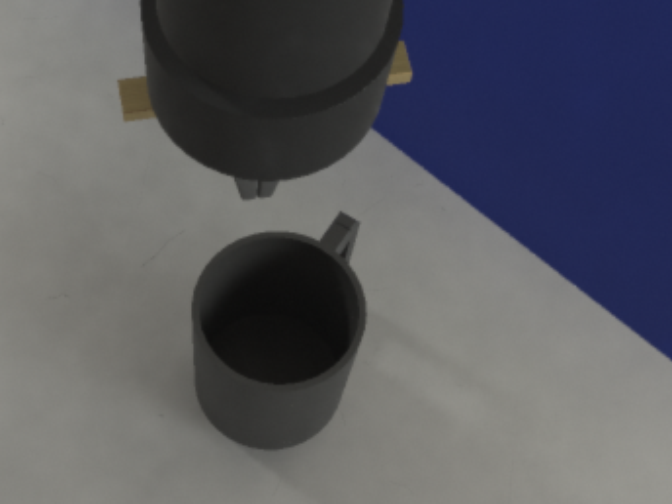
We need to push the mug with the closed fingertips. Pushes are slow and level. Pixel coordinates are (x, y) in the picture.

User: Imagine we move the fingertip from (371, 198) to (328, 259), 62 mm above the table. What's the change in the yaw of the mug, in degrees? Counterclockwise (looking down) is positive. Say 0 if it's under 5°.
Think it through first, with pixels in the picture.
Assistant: In the picture, it goes mostly down.
The center of mass is at (278, 343). Projected to the push's height, it's at (281, 328).
The push's line passes through the center of mass.
Pushing down, through the center of mass, slides it with almost no turn.
Answer: 0
